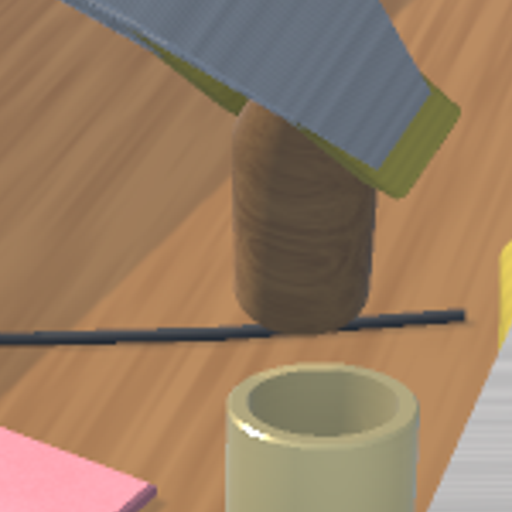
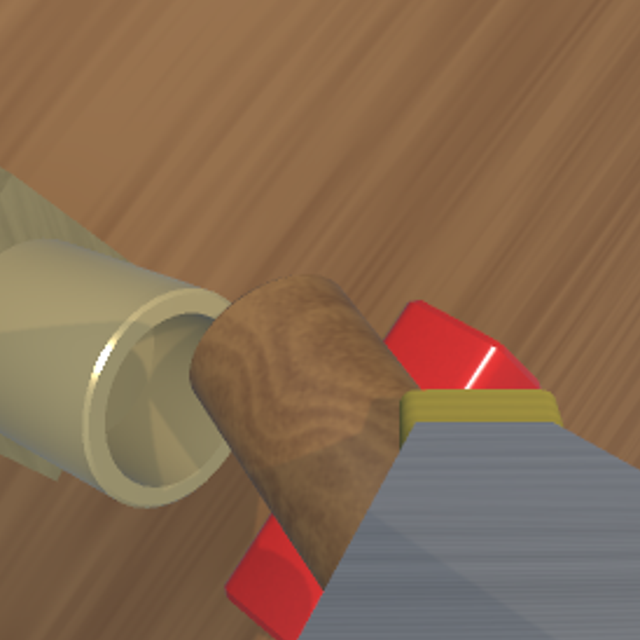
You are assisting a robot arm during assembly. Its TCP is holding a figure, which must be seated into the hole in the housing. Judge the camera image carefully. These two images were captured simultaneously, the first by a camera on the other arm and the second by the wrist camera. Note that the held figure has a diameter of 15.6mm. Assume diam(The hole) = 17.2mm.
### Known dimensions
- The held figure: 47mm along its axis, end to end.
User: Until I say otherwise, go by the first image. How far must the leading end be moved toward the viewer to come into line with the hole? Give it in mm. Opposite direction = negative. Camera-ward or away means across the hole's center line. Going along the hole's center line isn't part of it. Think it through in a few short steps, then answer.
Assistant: The first image: leading end at (301, 286), hole at (323, 401)
The second image: leading end at (267, 340), hole at (176, 401)
Let g be the gap along the axis, d the offset away from the first image's camera, and s the offset to the right in the first image
s ≈ -2.8 mm
In the first image it looks 13.1 mm out along the axis: 0.9 g + 0.44 d = 13.1
In the second image it looks -8.0 mm across the axis (down is positive): -0.99 d - 0.12 s = -8.0
Solving: g = 10.4 mm, d = 8.4 mm
Final answer: 8.4

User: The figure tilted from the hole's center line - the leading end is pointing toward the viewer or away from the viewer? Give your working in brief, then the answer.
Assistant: If it were straight, the figure would be seen about 68° from end-on
It's seen about 40° from end-on
Its back end leans 68 - 40 = 28° toward the viewer, so its leading end points away from the viewer
Final answer: Away
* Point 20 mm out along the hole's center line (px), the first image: (328, 235)
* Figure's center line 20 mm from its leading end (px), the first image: (305, 164)
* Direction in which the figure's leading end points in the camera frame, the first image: [-0.10, 0.63, 0.77]
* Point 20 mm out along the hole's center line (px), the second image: (333, 472)
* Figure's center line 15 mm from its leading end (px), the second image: (357, 466)
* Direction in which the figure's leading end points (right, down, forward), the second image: [-0.53, -0.73, 0.43]
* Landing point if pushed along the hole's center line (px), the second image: (187, 310)
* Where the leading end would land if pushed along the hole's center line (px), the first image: (300, 369)

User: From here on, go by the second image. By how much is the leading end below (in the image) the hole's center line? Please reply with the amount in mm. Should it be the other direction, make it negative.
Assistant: -8.2

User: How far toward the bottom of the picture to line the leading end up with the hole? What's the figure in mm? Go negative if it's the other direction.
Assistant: 8.2
